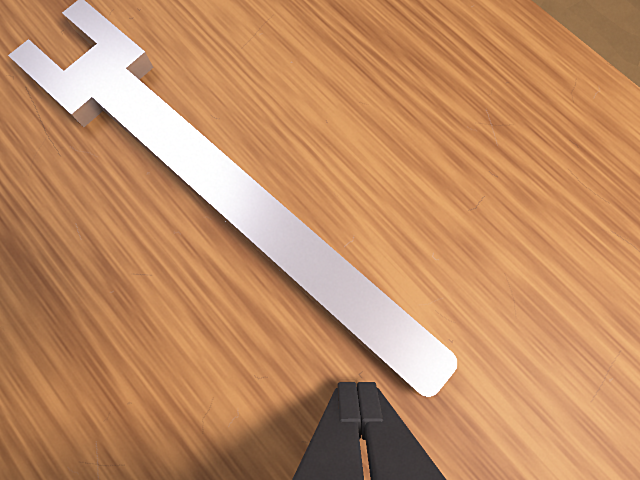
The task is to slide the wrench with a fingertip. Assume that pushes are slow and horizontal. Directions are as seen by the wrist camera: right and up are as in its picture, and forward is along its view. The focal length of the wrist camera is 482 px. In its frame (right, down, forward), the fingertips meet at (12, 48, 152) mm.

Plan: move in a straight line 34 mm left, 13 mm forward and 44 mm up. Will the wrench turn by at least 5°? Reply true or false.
false

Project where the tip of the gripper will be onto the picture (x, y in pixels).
(255, 250)
